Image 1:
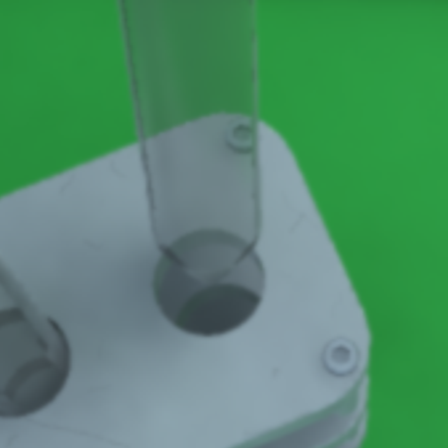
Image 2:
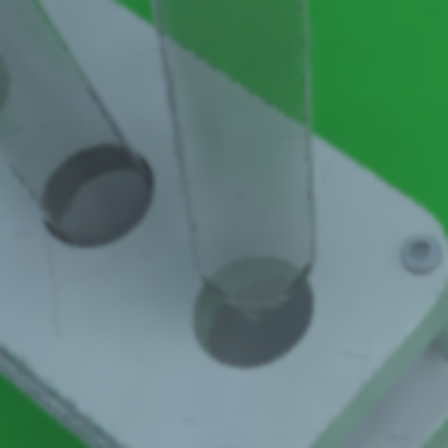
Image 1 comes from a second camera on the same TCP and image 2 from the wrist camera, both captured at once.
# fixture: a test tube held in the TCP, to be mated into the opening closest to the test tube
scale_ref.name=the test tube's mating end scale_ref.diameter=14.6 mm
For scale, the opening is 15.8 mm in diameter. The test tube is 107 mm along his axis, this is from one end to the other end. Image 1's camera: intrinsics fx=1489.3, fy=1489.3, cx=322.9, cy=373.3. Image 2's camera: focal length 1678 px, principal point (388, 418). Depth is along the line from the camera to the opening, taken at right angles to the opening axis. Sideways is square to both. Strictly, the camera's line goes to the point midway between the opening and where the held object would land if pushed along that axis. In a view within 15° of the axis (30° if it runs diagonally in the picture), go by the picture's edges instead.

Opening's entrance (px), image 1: (208, 282)
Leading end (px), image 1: (211, 274)
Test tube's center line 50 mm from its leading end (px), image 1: (190, 40)
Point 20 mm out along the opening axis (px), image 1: (193, 235)
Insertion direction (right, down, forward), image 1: [0.02, 0.24, 0.97]
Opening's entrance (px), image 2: (252, 310)
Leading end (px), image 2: (259, 307)
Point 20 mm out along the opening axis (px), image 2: (204, 232)
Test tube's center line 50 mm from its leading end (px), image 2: (234, 44)
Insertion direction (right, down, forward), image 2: [0.20, 0.39, 0.90]
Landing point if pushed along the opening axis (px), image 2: (260, 309)
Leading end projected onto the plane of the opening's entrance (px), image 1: (211, 275)

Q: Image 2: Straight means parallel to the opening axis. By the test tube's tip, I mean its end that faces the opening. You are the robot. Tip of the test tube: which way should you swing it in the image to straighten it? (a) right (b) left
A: a

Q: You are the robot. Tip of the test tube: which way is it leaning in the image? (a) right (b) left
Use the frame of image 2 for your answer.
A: b

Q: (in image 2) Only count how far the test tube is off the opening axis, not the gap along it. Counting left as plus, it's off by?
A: -1 mm

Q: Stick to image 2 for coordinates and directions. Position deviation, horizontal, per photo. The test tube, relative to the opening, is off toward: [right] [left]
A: Right

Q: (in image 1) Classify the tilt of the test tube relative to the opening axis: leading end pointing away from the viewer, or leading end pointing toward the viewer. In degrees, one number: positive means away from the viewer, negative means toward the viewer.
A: -11.9

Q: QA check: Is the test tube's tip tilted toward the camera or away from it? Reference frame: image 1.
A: The tip is tilted 11.9° toward the camera.
